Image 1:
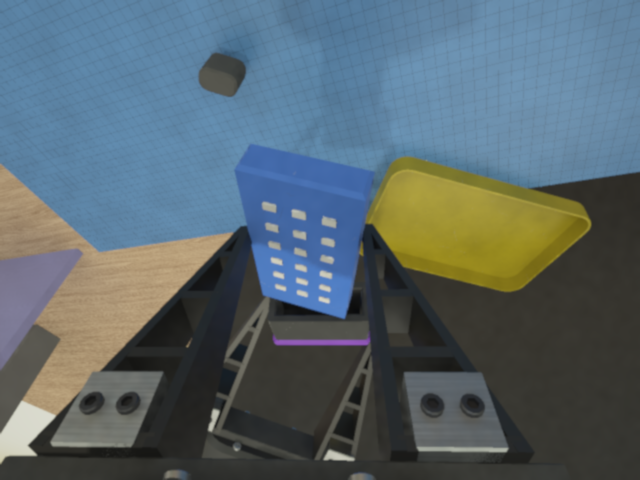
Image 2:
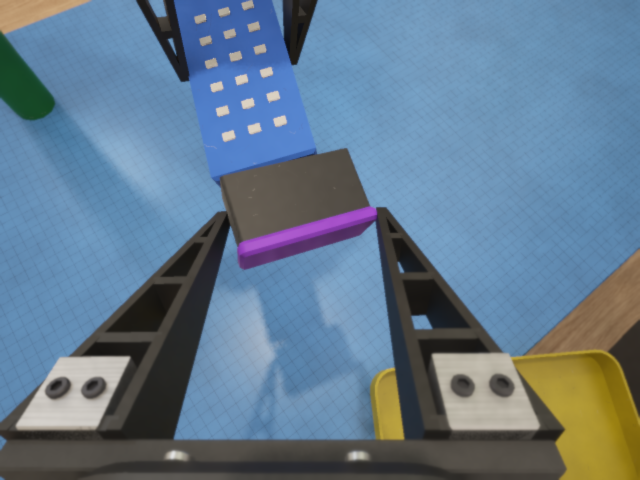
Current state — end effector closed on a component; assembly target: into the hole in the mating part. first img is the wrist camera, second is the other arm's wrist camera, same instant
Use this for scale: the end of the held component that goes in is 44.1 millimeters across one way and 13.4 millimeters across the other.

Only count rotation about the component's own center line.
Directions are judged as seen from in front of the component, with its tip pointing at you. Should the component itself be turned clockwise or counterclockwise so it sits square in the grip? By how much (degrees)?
16° clockwise
